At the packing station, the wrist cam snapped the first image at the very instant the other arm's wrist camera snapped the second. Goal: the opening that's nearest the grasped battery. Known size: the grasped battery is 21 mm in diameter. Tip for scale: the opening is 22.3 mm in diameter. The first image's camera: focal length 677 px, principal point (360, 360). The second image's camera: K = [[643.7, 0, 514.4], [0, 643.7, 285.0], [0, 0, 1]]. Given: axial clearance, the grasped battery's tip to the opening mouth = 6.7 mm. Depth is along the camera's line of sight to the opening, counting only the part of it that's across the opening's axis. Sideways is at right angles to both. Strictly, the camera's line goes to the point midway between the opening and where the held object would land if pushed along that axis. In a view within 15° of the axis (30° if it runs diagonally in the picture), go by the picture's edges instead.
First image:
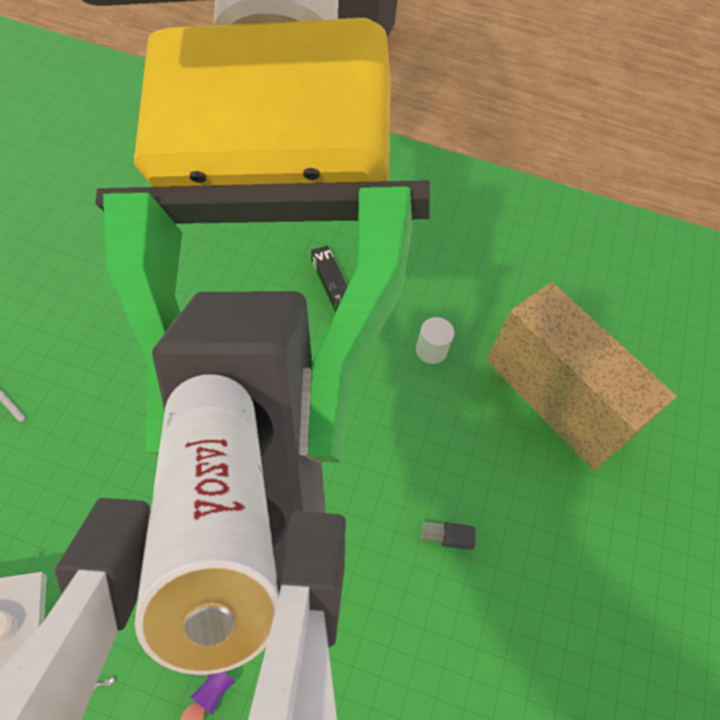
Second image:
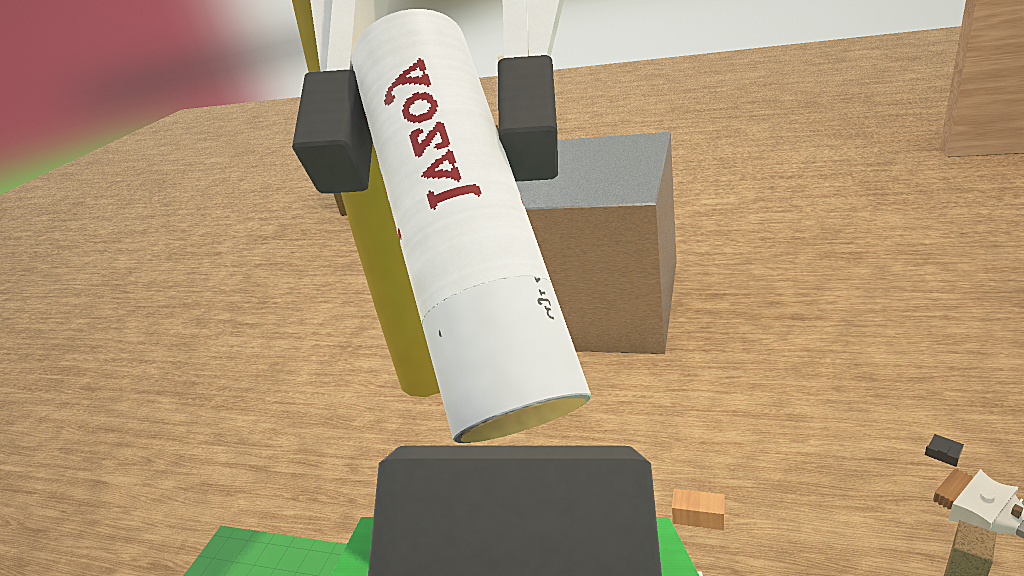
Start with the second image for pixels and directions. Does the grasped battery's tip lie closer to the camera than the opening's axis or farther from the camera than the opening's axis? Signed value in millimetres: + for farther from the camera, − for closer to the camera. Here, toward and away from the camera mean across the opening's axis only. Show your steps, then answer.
The second image: tip at (523, 421), opening at (509, 480)
The first image: tip at (210, 414), opening at (230, 427)
Let g be the gap along the axis, d the offset away from the second image's camera, and s the offset to the right in the second image
s ≈ 2.2 mm
In the second image it looks 8.2 mm out along the axis: 0.98 g - 0.19 d = 8.2
In the first image it looks -1.0 mm out along the axis: 0.61 g + 0.7 d + 0.37 s = -1.0
Solving: g = 6.7 mm, d = -8.5 mm
So: -8.5
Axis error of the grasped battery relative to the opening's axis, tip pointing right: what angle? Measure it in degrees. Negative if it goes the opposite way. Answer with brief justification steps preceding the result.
Tip at (523, 421)
50 mm back along its center line: (436, 141)
If it were straight, that would be at (521, 150)
The difference has a component of 83.3 px left
At about 5.65 px/mm, that's 83.3 / 5.65 = 14.7 mm
Its back end leans asin(14.7 / 50) = 17° that way, so its tip points right
So: 17
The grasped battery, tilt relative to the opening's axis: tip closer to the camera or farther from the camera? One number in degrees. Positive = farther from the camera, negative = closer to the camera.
6
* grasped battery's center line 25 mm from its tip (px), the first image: (209, 466)
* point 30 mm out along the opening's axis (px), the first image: (194, 506)
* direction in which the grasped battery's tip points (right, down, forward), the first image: [-0.20, -0.36, 0.91]
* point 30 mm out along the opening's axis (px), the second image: (509, 303)
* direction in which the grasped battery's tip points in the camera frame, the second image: [0.30, 0.89, -0.35]
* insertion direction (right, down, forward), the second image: [0.00, 0.89, -0.47]
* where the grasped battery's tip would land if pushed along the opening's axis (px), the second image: (523, 468)
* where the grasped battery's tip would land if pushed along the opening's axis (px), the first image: (217, 399)
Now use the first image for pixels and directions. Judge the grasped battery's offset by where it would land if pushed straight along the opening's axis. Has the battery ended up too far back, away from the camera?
No
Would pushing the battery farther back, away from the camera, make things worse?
No
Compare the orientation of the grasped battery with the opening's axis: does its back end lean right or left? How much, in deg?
12° right
